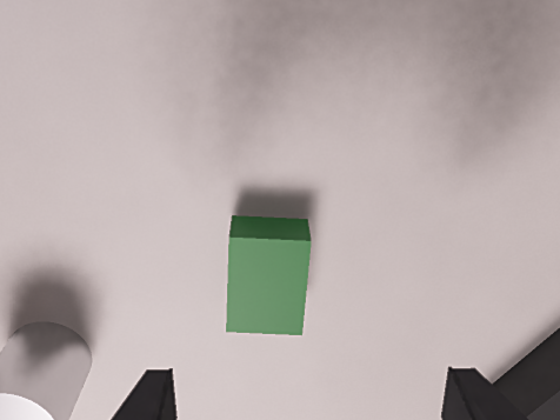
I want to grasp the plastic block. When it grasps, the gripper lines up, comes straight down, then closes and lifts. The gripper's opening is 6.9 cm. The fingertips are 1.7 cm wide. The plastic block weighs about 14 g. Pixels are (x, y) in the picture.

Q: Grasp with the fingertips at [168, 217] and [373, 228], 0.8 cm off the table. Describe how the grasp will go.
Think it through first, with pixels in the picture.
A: Way in: clear.
The fingers overlap it by 0.7 cm from their tips.
Width at the pads: 2.6 cm
Once gripped, the pads press on it head-on.
Weight: about 14 g
Center of mass: [267, 275], 1.7 cm horizontally from the middle of where it's gripped
The pads can hold that.
Answer: It's held firmly, and lifts cleanly.
